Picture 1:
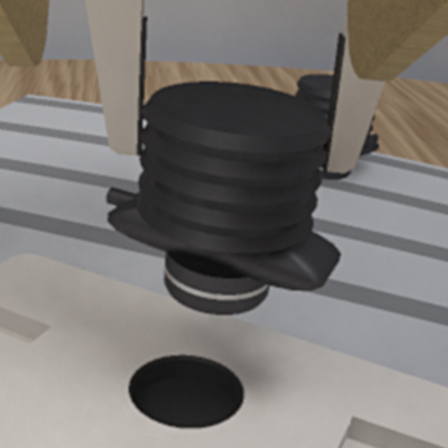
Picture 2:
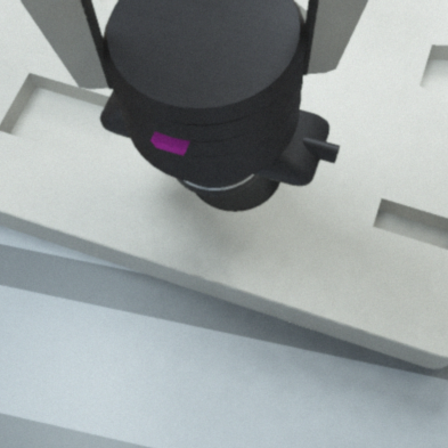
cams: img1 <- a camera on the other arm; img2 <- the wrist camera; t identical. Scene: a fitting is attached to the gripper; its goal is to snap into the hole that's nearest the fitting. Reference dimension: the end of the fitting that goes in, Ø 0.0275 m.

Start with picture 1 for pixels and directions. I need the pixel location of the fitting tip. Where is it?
(216, 286)

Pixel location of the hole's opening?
(186, 389)

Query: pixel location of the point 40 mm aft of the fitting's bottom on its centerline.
(234, 141)

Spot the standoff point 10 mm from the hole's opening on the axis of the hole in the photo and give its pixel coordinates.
(189, 359)

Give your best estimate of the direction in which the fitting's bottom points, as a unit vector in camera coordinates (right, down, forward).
[-0.07, 0.82, 0.56]

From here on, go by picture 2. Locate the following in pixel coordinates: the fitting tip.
(217, 156)

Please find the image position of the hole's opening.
(234, 168)

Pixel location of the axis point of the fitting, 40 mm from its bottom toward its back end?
(206, 57)

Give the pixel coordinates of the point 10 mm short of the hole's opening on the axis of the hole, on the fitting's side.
(234, 152)

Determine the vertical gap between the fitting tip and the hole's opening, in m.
0.026 m

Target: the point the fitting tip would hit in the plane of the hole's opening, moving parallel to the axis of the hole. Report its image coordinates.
(220, 199)

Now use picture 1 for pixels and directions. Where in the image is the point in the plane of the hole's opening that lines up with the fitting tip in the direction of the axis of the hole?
(207, 366)

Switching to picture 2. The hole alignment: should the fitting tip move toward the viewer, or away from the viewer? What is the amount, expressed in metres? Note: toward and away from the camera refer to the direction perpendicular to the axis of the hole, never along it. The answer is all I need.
Away, 0.011 m

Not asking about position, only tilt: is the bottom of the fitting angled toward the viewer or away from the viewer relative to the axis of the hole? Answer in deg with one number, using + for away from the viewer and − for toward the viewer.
-0.9

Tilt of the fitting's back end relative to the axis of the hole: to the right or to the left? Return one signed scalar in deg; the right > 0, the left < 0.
-1.5
